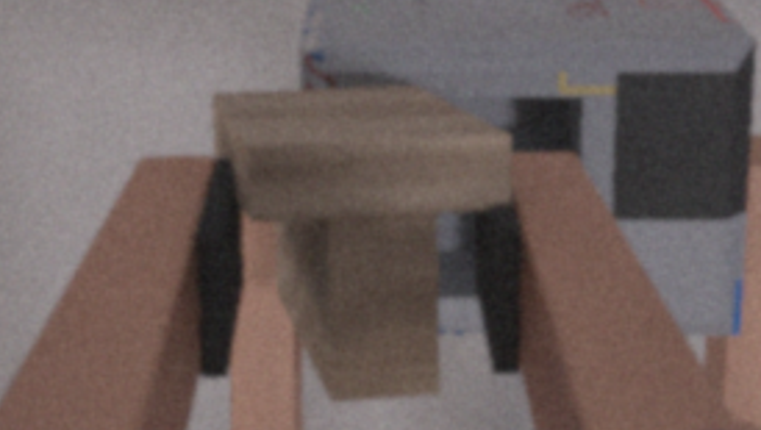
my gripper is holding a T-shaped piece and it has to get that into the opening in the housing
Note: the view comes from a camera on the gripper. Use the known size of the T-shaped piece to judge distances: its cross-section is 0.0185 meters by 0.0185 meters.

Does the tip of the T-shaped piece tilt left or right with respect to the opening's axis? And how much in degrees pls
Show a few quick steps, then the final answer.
Tip at (317, 191)
30 mm back along its center line: (376, 261)
If it were straight, that would be at (298, 323)
The difference has a component of 78.6 px right
At about 13.83 px/mm, that's 78.6 / 13.83 = 5.7 mm
Its tail end leans asin(5.7 / 30) = 11° that way, so its tip points left
Final answer: 11° left
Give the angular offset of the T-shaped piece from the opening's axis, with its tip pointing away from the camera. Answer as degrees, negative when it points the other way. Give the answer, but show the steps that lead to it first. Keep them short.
Tip at (317, 191)
30 mm back along its center line: (376, 261)
If it were straight, that would be at (298, 323)
The difference has a component of 56.9 px closer to the camera
At about 12.92 px/mm, that's 56.9 / 12.92 = 4.4 mm
Its tail end leans asin(4.4 / 30) = 8° that way, so its tip points farther from the camera
Final answer: 8
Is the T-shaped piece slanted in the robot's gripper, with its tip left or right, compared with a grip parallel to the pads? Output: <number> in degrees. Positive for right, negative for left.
-9
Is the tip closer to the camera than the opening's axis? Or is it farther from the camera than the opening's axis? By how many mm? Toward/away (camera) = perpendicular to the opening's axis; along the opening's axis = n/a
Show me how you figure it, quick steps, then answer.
Tip at (317, 191), opening at (474, 199)
Gap along the axis ≈ 3.3 mm
Pushed straight in, it lands at (319, 179)
Its miss has a component of 19.9 px closer to the camera
Scale that way ≈ 10.27 px/mm
Offset = 19.9 / 10.27 = 1.9 mm
Final answer: 1.9 mm closer
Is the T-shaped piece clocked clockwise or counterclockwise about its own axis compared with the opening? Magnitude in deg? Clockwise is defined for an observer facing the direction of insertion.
0°
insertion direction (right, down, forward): [0.01, -0.25, 0.97]
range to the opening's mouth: 15.0 cm
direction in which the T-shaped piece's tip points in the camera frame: [-0.18, -0.10, 0.98]
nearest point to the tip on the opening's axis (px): (475, 211)
